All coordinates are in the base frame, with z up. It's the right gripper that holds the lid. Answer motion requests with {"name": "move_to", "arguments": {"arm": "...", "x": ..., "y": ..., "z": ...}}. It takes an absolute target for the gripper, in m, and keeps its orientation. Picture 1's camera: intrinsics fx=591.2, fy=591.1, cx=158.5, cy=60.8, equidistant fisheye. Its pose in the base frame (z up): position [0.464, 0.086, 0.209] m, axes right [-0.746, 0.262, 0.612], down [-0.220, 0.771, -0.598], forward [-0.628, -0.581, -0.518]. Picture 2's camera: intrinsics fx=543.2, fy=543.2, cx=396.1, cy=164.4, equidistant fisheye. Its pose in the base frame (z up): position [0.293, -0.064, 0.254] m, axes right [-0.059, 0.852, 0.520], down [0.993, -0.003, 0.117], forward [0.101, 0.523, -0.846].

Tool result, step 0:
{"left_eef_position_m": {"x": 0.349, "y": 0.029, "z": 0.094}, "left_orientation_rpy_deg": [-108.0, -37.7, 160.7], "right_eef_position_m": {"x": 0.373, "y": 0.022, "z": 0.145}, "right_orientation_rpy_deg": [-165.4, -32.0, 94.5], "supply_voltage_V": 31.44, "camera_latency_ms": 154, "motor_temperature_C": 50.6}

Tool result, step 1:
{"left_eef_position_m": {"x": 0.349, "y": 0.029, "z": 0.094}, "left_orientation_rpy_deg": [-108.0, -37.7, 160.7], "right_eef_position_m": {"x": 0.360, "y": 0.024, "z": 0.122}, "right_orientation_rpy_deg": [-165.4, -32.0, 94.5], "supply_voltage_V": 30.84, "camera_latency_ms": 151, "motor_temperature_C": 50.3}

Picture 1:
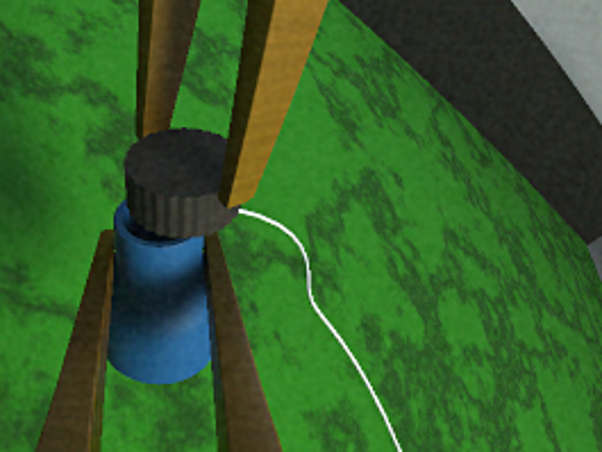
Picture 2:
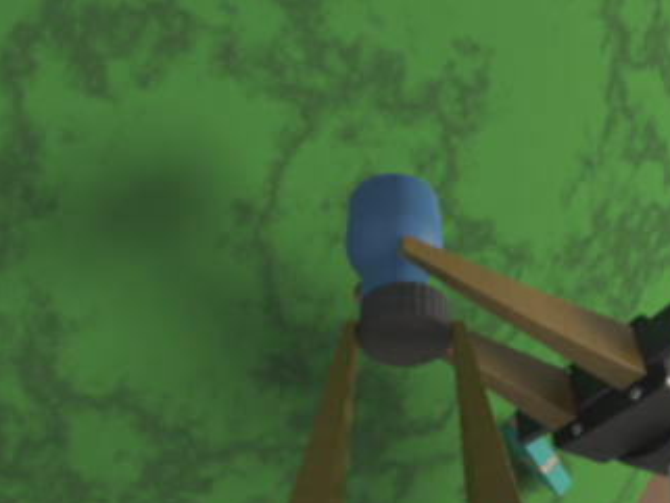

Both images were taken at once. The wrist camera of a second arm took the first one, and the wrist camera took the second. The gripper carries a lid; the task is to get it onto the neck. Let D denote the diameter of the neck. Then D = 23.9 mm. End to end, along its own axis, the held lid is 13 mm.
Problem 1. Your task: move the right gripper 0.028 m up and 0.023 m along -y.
{"name": "move_to", "arguments": {"arm": "right", "x": 0.360, "y": 0.001, "z": 0.150}}
